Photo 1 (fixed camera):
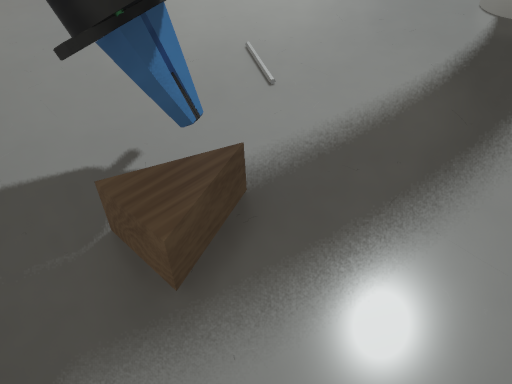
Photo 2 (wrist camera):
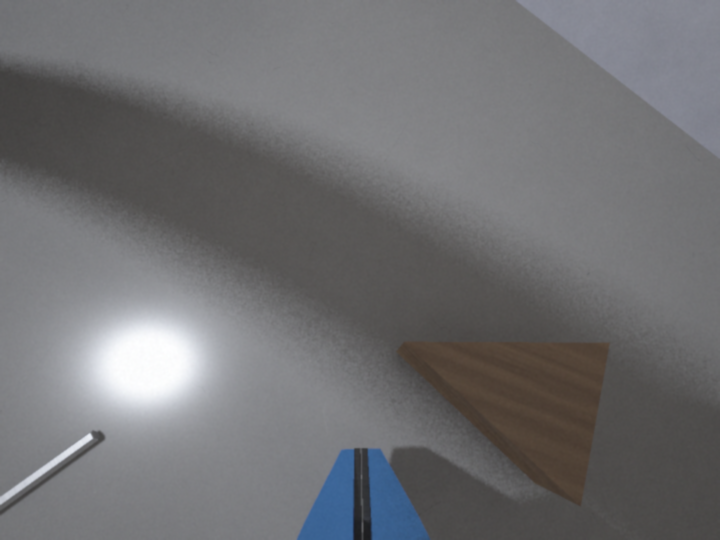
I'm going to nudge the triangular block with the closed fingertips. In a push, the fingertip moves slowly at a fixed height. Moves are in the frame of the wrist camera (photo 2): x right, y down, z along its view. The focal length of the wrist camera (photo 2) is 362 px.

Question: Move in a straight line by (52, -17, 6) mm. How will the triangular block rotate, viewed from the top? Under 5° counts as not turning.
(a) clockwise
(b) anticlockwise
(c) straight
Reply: c

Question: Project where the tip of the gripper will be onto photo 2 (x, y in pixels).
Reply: (502, 404)

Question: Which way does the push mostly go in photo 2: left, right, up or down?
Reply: right

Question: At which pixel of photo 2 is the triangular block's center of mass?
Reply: (511, 392)

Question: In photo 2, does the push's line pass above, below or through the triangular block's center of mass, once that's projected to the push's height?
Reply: Through it
